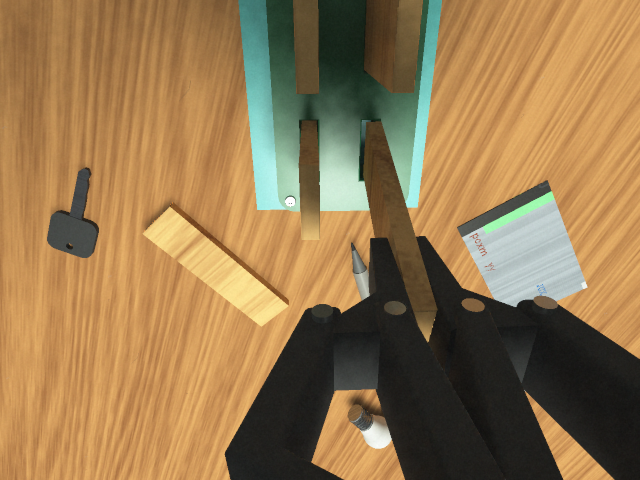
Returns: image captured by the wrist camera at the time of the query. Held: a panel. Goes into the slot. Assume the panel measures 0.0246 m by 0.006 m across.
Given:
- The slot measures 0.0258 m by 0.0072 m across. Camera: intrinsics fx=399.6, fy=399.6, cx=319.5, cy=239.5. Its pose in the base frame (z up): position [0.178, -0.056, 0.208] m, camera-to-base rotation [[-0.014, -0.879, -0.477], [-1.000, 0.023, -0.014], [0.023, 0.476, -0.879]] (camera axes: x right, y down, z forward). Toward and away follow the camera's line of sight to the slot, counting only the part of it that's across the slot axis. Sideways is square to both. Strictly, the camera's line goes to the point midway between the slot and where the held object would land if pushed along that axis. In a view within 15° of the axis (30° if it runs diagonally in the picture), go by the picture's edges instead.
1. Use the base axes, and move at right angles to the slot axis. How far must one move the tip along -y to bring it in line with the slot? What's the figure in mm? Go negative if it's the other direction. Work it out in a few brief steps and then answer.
Move right ≈ -1.3 mm, along [0.46, -0.89, 0.00]
Move farther from the camera ≈ 1.2 mm, along [-0.89, -0.46, 0.00]
y: -1.3 × -0.89 + 1.2 × -0.46 = 0.6 mm
Answer: -0.6

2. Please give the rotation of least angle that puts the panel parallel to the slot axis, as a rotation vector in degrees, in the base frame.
[0, 14, 0]

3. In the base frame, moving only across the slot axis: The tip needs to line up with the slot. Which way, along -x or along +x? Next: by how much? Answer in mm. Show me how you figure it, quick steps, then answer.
Move right ≈ -1.3 mm, along [0.46, -0.89, 0.00]
Move farther from the camera ≈ 1.2 mm, along [-0.89, -0.46, 0.00]
x: -1.3 × 0.46 + 1.2 × -0.89 = -1.7 mm
Answer: 1.7 mm -x

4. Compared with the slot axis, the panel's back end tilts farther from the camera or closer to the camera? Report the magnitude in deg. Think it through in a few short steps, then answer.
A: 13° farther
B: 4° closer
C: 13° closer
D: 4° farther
If it were straight, the panel would be seen about 18° from end-on
It's seen about 31° from end-on
Its back end leans 31 - 18 = 13° farther from the camera, so its tip points closer to the camera
Answer: A

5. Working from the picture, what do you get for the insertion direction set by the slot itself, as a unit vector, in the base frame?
[0.00, 0.00, -1.00]

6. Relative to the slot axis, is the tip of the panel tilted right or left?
right
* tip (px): (371, 149)
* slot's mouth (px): (369, 151)
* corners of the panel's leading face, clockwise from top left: (366, 121), (381, 121), (376, 174), (363, 174)
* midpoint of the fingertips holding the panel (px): (396, 261)
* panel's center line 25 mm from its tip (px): (379, 183)
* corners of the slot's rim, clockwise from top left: (361, 120), (379, 120), (375, 180), (359, 180)
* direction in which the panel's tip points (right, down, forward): [-0.02, -0.68, 0.74]
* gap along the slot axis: 3.1 mm
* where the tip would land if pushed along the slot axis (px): (370, 147)
